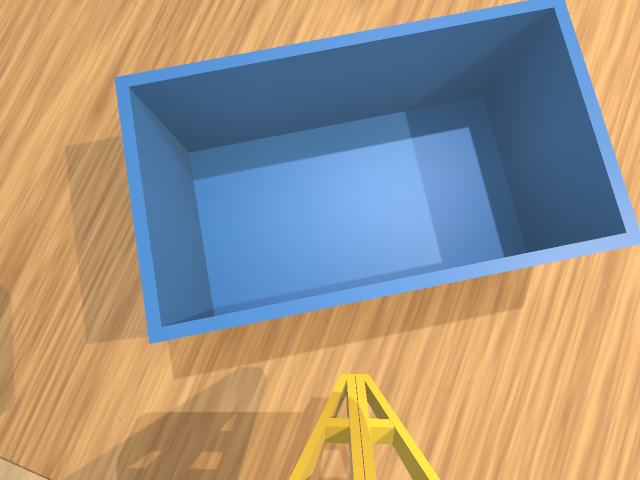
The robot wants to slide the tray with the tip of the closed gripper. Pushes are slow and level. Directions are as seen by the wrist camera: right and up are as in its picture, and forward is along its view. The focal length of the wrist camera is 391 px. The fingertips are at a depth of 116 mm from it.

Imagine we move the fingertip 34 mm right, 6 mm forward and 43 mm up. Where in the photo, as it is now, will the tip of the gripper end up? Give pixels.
(461, 237)

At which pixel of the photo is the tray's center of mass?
(358, 189)

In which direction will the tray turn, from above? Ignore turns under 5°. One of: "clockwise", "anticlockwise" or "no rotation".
anticlockwise

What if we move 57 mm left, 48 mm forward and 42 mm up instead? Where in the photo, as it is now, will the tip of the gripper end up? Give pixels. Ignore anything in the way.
(209, 240)

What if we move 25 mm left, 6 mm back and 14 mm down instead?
(267, 437)
